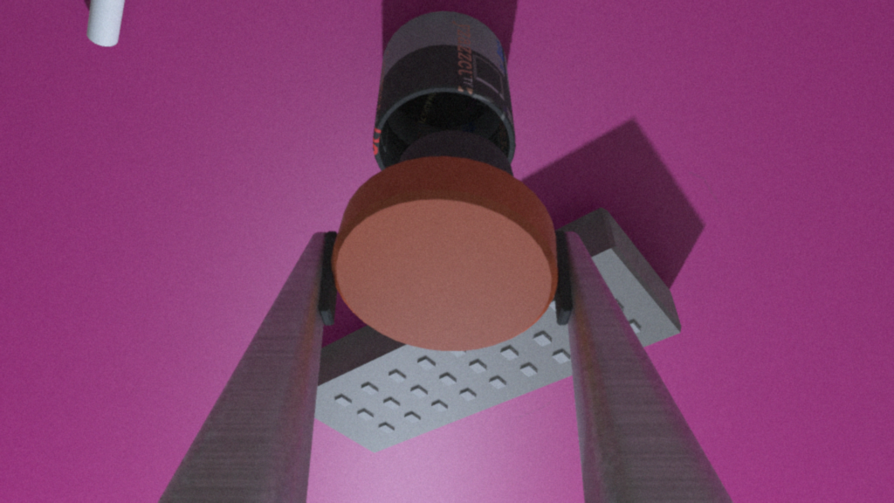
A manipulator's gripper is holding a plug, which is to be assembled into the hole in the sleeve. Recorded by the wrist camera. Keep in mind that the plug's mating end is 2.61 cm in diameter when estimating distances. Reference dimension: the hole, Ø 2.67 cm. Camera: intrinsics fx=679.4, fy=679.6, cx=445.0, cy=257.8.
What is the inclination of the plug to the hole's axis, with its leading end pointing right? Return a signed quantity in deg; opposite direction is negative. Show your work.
Leading end at [454, 180]
20 mm back along its center line: [446, 252]
If it were straight, that would be at [455, 256]
The difference has a component of 9.4 px left
At about 5.92 px/mm, that's 9.4 / 5.92 = 1.6 mm
Its rear end leans asin(1.6 / 20) = 5° that way, so its leading end points right
So: +5
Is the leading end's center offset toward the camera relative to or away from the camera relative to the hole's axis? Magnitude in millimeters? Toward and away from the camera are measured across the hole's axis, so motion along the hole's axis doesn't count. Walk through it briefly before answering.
Leading end at [454, 180], hole at [444, 148]
Gap along the axis ≈ 11.9 mm
Pushed straight in, it lands at [454, 142]
Its miss has a component of 5.7 px toward the camera
Scale that way ≈ 4.02 px/mm
Offset = 5.7 / 4.02 = 1.4 mm
So: 1.4 mm toward
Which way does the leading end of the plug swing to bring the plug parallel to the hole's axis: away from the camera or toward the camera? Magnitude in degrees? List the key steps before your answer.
If it were straight, the plug would be seen about 39° from end-on
It's seen about 37° from end-on
Its rear end leans 39 - 37 = 2° toward the camera, so its leading end points away from the camera
So: 2 degrees toward
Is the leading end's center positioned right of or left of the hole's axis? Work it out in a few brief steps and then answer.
Leading end at [454, 180], hole at [444, 148]
Gap along the axis ≈ 11.9 mm
Pushed straight in, it lands at [454, 142]
Its miss has a component of 10.0 px right
Scale that way ≈ 4.93 px/mm
Offset = 10.0 / 4.93 = 2.0 mm
So: right
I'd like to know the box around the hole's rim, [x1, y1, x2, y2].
[379, 91, 509, 198]
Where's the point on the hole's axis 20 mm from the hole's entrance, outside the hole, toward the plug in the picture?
[444, 215]
